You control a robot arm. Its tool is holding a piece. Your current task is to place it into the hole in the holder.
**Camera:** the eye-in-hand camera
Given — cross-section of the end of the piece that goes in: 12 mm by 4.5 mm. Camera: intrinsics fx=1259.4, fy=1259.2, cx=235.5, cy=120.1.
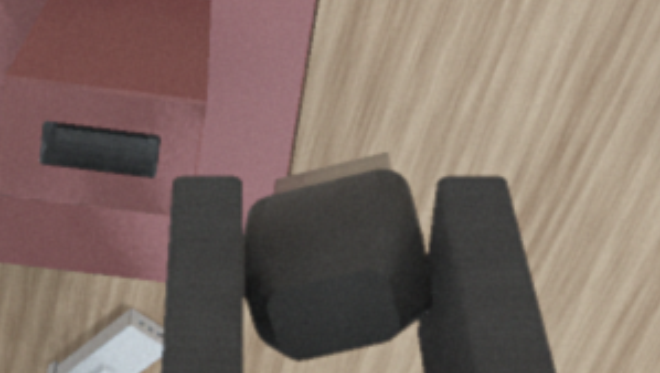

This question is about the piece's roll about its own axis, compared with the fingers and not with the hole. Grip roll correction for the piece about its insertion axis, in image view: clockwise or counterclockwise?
clockwise

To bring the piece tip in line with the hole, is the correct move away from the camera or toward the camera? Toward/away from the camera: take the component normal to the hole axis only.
Toward

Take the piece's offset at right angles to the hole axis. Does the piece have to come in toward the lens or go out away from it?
in

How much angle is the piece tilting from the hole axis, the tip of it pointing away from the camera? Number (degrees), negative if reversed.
+1

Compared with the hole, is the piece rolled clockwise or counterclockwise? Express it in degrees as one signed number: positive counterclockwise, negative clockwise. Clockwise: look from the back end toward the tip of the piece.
+25

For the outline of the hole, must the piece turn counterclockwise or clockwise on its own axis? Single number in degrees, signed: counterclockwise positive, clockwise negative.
-25
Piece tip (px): (336, 184)
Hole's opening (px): (100, 149)
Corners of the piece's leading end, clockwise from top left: (274, 178), (388, 150), (399, 190), (286, 218)
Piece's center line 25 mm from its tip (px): (334, 292)
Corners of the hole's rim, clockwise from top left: (42, 120), (161, 135), (156, 179), (38, 164)
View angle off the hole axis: 21 deg
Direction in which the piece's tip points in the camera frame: [0.08, -0.31, 0.95]
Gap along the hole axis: 6 mm
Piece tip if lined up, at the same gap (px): (94, 168)
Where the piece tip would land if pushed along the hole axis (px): (332, 165)
